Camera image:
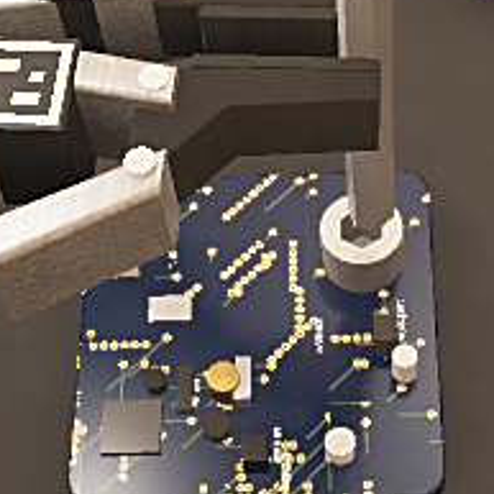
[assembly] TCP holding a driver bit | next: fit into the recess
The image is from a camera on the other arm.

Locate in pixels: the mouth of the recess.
x=361, y=228
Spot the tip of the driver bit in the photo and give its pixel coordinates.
x=371, y=214
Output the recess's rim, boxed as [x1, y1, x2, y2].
[340, 209, 382, 247]
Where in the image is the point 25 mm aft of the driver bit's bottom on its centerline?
x=368, y=133
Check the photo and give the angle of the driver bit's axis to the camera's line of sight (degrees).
32
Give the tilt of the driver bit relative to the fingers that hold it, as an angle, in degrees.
90
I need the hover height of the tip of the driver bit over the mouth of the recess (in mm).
11
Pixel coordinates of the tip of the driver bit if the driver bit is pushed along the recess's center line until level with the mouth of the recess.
x=372, y=246
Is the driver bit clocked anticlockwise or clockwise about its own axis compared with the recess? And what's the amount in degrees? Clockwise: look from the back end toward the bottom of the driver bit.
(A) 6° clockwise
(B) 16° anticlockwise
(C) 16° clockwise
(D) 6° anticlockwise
B
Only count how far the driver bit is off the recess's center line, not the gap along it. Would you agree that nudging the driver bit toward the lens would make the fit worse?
Yes
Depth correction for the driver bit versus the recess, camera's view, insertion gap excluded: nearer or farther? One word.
farther
